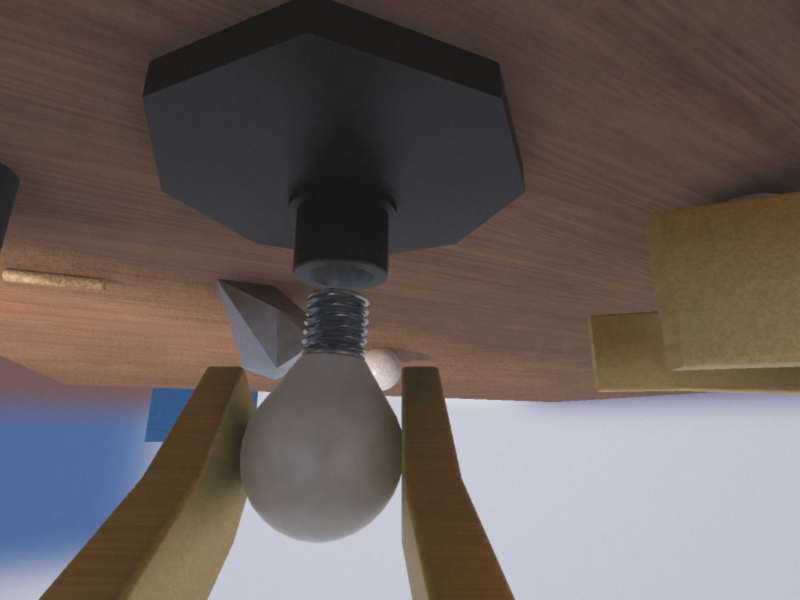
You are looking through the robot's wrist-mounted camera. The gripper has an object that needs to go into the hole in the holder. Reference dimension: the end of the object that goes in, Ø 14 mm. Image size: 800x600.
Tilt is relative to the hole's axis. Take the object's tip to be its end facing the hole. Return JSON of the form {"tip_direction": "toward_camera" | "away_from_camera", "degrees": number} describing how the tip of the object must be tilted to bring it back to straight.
{"tip_direction": "toward_camera", "degrees": 2}
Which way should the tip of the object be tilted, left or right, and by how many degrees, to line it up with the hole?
Left, 3 degrees
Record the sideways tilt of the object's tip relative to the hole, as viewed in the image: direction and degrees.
Right, 3°
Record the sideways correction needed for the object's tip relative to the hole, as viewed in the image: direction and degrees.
Left, 3°
